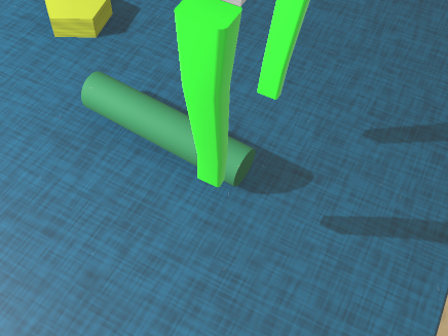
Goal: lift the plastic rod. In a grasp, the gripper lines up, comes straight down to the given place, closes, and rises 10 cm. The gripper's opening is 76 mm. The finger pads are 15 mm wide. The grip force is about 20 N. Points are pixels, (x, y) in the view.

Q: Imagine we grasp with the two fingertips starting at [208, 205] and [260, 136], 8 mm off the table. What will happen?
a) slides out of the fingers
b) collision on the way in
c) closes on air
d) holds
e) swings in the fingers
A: d
